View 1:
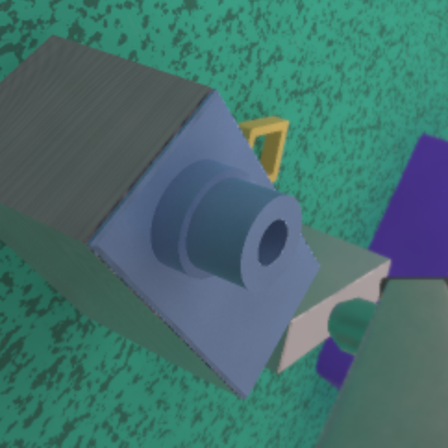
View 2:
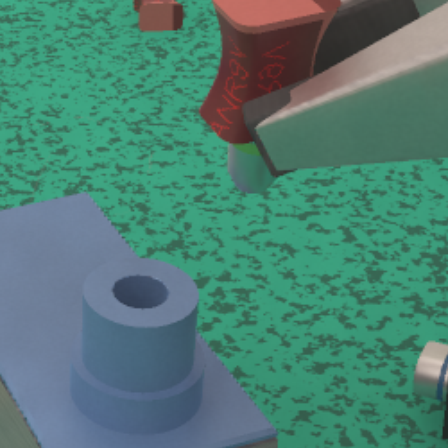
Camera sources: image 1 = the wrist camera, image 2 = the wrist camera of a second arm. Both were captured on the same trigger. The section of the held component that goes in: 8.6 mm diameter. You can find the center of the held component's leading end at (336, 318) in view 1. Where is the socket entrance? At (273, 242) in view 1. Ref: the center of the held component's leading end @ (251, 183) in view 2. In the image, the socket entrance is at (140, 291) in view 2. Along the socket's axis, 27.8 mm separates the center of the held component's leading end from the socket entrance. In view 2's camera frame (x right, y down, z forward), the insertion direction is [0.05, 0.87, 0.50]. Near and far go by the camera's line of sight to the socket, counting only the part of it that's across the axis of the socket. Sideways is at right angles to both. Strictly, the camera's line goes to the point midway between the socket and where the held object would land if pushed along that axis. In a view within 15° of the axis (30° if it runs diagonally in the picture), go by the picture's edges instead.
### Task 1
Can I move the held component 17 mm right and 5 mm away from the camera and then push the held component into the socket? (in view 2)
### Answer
No. That move goes the wrong way. Swing the held component's tail end 4.6° away from the camera, pivoting on its tip. Shift the held component 17 mm left and 5 mm away from the camera. Then slide it straight in.
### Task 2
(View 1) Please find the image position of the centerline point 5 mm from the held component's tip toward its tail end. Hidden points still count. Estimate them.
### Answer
(360, 327)
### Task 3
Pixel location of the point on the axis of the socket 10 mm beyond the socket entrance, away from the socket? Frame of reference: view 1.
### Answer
(311, 257)
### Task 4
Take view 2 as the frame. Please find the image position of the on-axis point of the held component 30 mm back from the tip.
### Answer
(271, 28)
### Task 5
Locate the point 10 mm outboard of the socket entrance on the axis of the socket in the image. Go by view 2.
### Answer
(142, 245)
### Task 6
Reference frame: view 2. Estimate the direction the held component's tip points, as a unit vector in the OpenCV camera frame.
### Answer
[0.04, 0.82, 0.57]
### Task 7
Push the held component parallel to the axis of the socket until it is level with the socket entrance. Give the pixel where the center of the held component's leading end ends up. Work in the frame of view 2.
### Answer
(238, 316)
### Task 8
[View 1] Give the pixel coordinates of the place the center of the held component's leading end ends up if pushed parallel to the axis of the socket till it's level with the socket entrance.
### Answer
(215, 267)
